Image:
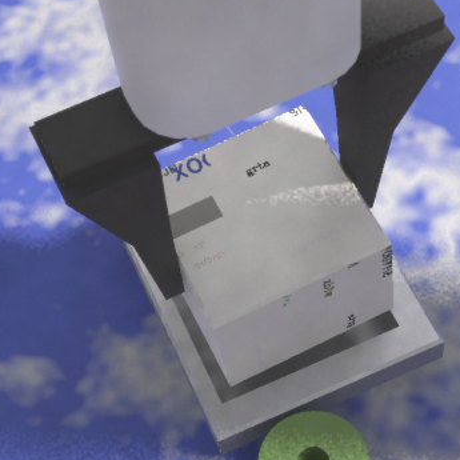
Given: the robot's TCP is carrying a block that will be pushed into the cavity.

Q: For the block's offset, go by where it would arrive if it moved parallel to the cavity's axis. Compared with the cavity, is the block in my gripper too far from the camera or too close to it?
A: It's too far from the camera.

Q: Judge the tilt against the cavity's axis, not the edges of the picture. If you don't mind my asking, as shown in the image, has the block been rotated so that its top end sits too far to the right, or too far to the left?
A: Its top end sits 2° too far to the left.

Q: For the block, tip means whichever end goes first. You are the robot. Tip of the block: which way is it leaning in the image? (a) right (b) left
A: a

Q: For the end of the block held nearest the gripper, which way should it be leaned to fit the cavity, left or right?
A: right

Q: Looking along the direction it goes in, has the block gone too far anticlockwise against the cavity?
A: Yes

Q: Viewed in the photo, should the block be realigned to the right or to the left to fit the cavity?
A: Left
